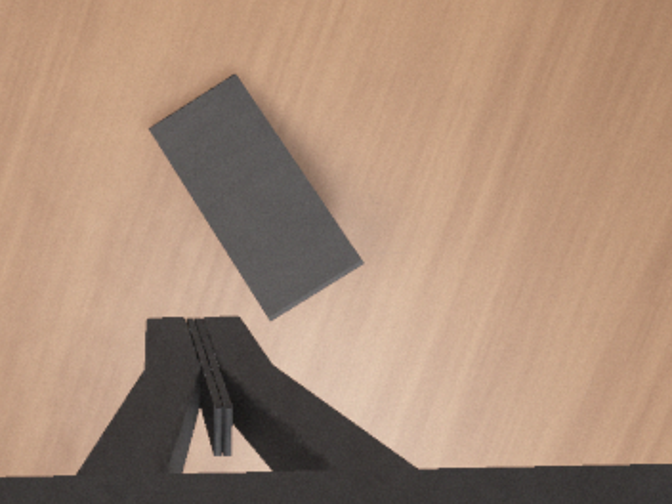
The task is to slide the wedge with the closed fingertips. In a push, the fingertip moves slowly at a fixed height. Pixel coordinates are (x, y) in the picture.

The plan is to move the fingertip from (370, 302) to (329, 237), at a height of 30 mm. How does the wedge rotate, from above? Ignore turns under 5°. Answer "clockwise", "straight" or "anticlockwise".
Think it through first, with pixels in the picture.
In the picture, it goes mostly up.
The center of mass is at (264, 213). Projected to the push's height, it's at (274, 226).
The push's line passes right of the center of mass.
Pushing up, right of the center of mass, turns it counterclockwise.
Answer: anticlockwise
